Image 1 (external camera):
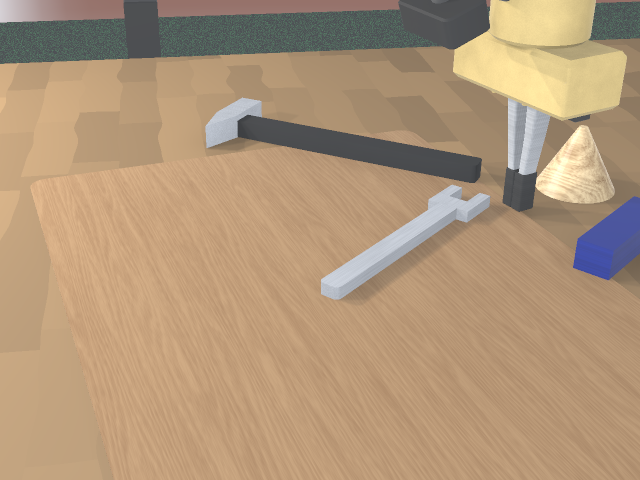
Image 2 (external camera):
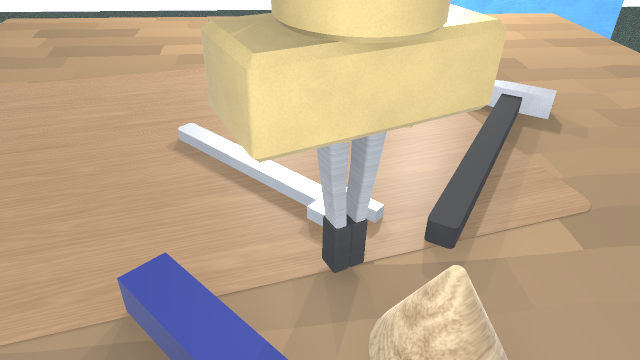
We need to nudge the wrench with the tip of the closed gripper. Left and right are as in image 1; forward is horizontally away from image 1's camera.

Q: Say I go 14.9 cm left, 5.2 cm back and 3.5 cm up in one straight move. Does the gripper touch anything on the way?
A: Yes.
